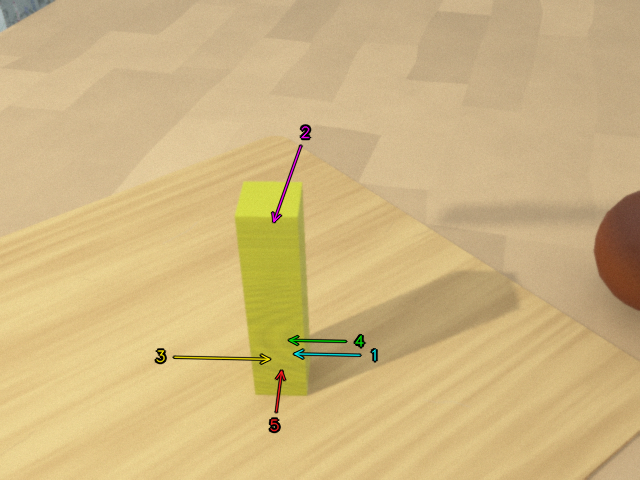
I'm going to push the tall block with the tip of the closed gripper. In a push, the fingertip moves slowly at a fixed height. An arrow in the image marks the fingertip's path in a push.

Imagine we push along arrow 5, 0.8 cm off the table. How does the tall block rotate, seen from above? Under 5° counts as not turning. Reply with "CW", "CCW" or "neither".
neither
